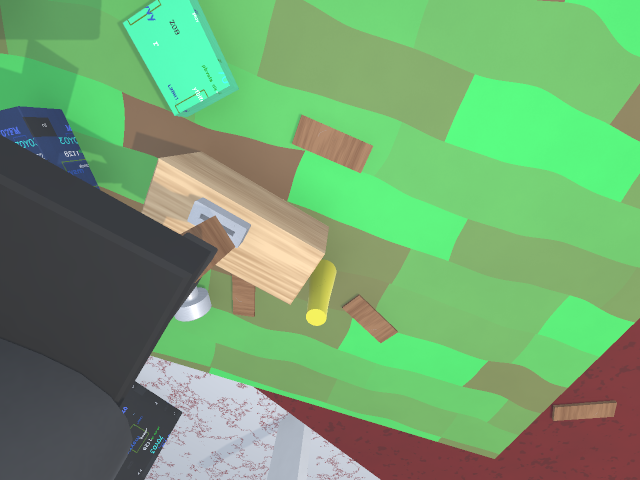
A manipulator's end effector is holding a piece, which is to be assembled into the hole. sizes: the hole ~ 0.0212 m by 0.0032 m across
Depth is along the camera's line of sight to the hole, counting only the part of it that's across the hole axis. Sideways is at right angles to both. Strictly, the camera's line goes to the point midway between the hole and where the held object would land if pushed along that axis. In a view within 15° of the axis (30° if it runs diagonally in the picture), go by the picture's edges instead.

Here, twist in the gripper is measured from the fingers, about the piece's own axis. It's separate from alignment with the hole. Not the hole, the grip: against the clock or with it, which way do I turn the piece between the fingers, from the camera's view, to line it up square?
against
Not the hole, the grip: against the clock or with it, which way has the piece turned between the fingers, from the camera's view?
with
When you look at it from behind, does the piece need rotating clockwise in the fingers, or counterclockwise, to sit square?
counterclockwise
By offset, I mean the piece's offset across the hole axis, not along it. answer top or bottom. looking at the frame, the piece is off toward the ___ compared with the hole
bottom
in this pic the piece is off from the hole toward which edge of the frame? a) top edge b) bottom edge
b
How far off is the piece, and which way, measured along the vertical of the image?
5.4 mm toward the bottom
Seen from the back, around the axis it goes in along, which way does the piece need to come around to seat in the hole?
Counterclockwise
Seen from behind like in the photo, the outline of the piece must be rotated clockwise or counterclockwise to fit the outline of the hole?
counterclockwise
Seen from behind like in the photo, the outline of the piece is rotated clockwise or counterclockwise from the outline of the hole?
clockwise
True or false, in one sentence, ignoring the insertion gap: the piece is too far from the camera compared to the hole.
False, it is not too far from the camera.
